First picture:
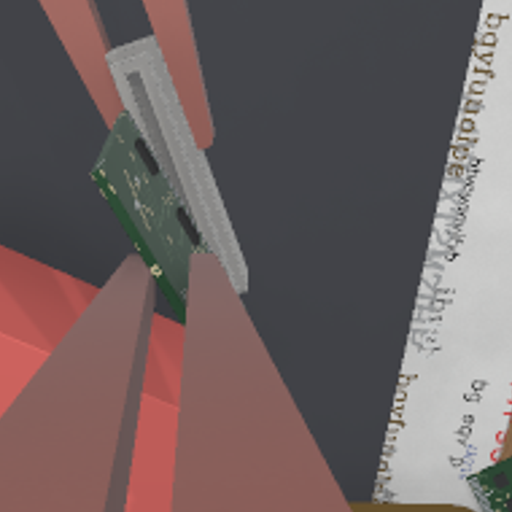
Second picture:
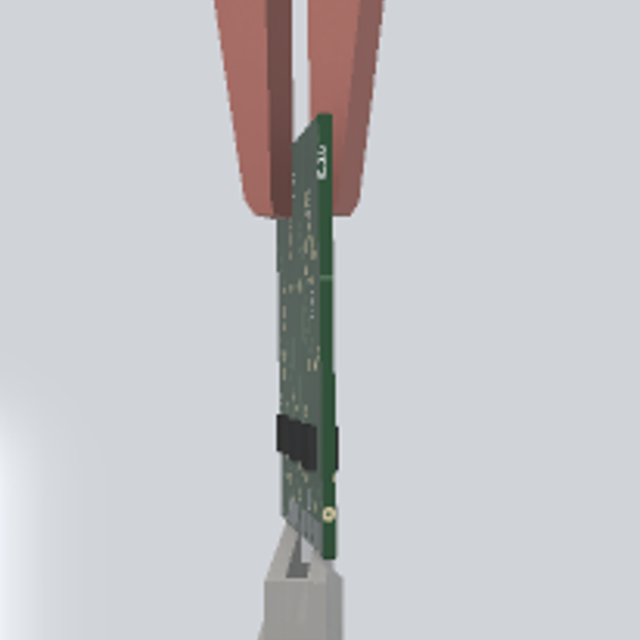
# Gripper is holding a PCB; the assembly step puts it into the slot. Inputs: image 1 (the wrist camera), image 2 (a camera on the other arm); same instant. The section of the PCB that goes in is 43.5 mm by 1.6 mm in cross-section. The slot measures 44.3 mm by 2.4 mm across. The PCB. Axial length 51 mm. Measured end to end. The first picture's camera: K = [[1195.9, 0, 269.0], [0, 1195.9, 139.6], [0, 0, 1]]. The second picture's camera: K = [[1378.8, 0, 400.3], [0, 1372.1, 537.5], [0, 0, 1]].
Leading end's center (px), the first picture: (184, 212)
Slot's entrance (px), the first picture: (175, 186)
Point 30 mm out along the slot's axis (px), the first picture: (164, 227)
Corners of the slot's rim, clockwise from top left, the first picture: (125, 74), (138, 70), (223, 294), (210, 298)
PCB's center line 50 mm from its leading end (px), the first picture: (175, 300)
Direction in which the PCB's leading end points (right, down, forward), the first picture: [-0.04, -0.19, 0.98]
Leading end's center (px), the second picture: (306, 535)
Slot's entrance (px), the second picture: (303, 546)
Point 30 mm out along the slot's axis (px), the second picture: (304, 311)
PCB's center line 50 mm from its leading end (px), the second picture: (300, 147)
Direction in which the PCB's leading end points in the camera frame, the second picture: [0.01, 0.99, 0.14]
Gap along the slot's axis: 0.7 mm
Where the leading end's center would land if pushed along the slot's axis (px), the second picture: (305, 540)
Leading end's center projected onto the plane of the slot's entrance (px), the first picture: (184, 211)

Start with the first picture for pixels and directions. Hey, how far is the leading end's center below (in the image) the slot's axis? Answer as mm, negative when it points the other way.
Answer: 4.8

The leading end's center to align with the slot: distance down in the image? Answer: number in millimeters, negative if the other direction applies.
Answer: -4.8

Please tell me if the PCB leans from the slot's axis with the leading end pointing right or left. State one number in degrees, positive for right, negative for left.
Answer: -1

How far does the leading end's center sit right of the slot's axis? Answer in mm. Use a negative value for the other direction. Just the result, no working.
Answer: 1.6

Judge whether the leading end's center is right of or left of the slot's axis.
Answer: Right

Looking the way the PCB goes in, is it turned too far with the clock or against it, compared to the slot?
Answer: Against it

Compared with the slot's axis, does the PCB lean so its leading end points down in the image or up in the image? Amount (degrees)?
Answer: Up, 1°

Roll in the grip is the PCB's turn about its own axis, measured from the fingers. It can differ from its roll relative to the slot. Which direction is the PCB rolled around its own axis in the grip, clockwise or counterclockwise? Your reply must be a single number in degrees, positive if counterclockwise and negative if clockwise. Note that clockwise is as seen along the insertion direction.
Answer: 29
